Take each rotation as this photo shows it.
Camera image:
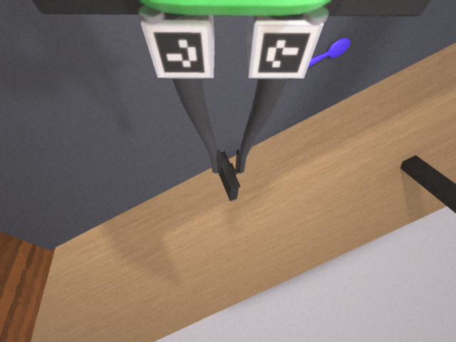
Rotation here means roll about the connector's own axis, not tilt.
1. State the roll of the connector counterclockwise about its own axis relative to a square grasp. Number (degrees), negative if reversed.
21
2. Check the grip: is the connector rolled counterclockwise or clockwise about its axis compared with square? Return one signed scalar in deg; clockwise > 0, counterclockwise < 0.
-21
